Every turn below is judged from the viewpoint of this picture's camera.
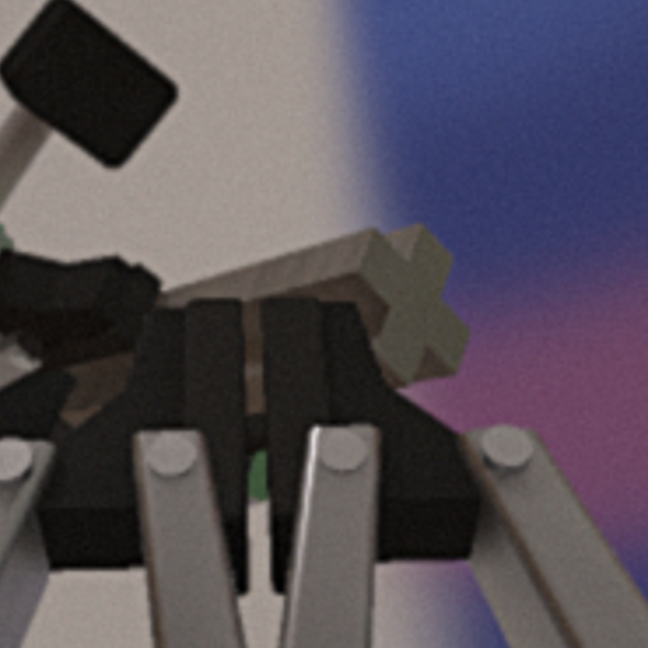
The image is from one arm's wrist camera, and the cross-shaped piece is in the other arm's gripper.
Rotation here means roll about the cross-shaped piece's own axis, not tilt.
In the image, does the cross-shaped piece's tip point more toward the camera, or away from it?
toward
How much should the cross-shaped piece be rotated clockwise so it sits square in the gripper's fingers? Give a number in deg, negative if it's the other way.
-7
